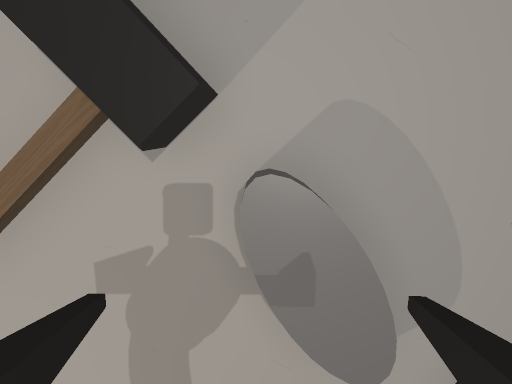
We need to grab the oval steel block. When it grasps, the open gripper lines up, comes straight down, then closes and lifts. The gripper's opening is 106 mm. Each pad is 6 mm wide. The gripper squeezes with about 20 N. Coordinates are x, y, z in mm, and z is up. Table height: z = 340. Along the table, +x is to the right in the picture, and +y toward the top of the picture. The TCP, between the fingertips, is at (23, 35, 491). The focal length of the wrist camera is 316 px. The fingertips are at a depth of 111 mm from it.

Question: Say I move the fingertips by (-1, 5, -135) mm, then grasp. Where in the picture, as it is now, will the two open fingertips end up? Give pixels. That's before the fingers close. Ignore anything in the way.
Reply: (186, 202) and (325, 203)

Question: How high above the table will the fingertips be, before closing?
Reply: 17 mm

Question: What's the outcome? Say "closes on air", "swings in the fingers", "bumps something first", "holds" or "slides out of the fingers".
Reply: bumps something first

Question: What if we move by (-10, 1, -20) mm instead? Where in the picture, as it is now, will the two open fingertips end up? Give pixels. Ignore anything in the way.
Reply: (103, 272) and (360, 274)

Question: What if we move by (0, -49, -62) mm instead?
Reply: (164, 321) and (349, 322)

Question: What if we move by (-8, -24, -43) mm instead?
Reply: (135, 297) and (347, 299)
